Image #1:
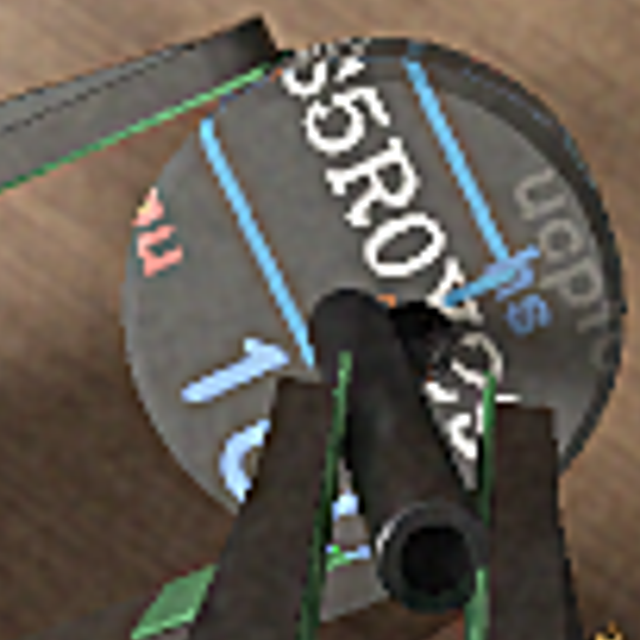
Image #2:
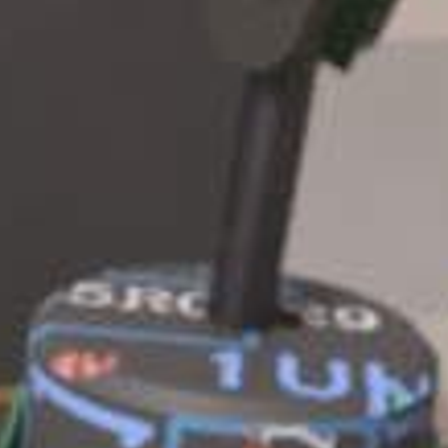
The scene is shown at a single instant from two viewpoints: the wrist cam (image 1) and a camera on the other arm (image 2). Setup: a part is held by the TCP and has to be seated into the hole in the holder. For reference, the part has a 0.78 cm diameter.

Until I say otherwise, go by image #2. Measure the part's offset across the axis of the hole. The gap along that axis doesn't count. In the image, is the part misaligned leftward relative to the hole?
Yes

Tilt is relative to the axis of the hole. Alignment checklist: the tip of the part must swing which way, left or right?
right

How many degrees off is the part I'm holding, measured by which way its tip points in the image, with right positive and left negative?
-4.8°

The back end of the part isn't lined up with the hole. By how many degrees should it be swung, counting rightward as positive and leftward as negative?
-4.8°

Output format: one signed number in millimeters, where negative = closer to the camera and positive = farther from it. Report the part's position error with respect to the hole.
-5

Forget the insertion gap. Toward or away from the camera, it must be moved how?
Away from the camera

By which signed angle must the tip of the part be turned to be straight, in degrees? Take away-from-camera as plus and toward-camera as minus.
+8.3°

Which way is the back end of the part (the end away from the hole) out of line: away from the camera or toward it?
Away from the camera
